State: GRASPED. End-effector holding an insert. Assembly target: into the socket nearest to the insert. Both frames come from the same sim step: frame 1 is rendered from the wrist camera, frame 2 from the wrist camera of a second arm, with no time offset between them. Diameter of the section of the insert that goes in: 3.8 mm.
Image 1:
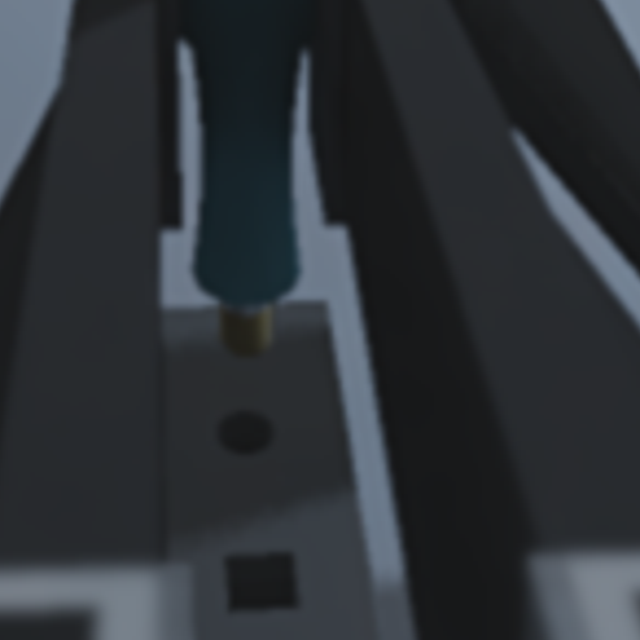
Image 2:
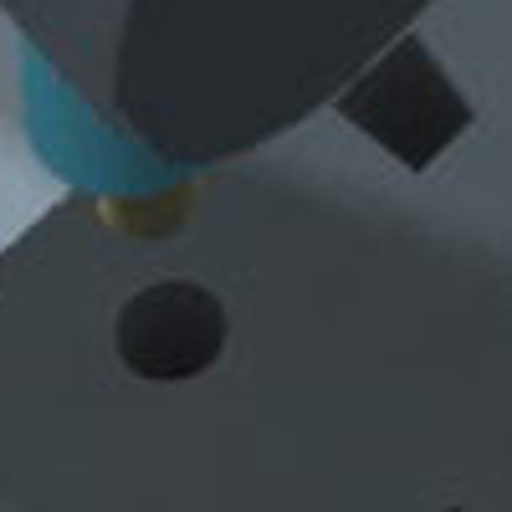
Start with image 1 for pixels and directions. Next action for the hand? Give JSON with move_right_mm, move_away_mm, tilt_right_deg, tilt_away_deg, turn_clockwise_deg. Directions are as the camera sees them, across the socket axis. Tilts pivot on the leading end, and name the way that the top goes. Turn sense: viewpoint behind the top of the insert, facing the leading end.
{"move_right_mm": 0.0, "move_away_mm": 0.2, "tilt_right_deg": 0, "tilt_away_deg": 0, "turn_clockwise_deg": 0}
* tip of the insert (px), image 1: [246, 344]
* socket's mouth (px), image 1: [245, 432]
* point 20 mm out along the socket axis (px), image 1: [246, 230]
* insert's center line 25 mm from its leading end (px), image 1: [247, 63]
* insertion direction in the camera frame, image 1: [0.01, 0.78, 0.62]
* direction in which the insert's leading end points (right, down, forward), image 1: [0.01, 0.79, 0.61]
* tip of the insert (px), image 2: [152, 205]
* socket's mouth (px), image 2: [171, 330]
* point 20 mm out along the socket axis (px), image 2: [119, 50]
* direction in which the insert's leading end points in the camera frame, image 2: [-0.02, 0.67, 0.74]
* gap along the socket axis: 9.3 mm
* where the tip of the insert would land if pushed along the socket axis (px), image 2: [174, 327]
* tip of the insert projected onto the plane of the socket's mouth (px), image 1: [245, 434]

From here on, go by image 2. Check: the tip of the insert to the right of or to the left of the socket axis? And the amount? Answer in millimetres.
right, 0.1 mm

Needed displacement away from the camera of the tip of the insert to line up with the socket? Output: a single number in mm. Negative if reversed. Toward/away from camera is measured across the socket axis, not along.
-0.1

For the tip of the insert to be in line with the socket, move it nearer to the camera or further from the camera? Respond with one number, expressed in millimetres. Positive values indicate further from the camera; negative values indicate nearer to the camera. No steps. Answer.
-0.1
